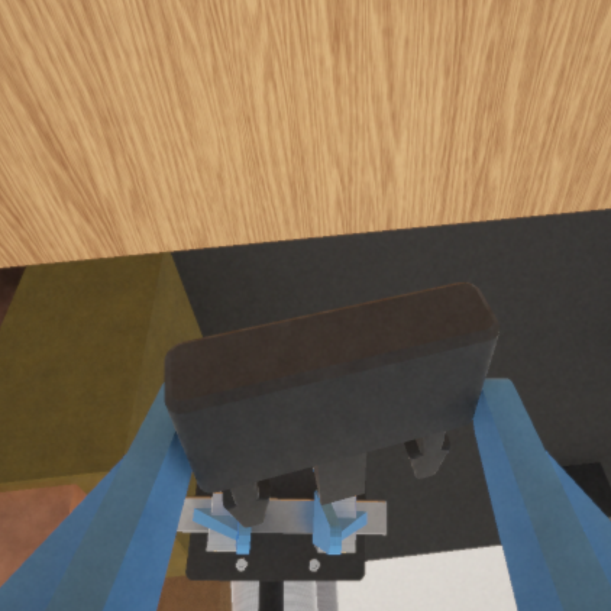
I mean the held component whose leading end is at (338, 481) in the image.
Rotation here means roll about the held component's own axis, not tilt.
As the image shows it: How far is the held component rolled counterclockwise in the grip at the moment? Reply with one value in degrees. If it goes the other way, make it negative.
+15

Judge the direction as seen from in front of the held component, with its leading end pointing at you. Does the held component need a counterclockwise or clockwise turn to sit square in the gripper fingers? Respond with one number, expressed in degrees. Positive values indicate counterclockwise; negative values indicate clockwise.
+15

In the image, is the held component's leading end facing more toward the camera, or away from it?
away
